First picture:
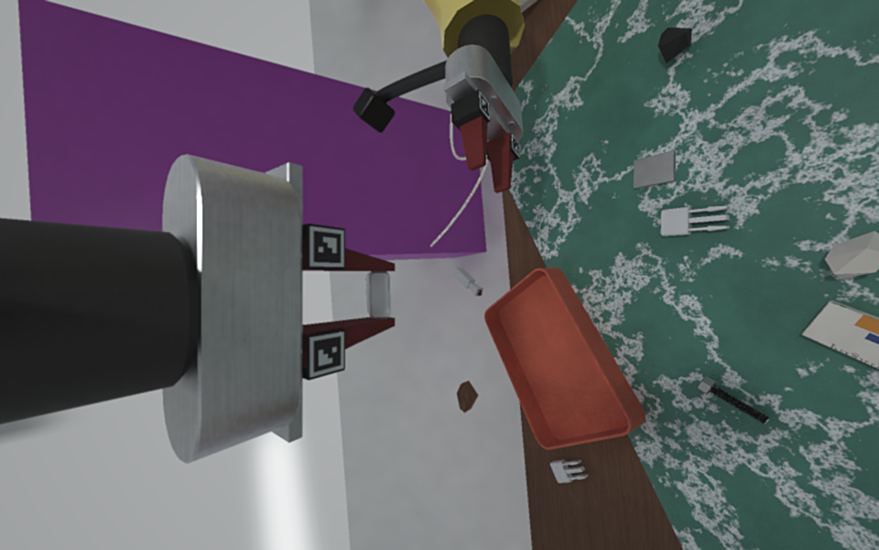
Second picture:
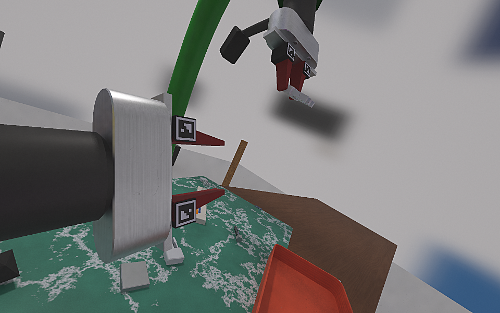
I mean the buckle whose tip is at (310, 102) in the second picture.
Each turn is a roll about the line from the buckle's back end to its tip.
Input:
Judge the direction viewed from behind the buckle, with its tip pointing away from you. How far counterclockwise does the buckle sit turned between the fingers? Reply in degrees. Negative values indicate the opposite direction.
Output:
1
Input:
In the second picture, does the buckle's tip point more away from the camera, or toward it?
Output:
toward
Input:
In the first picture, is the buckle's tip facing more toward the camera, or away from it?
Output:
away
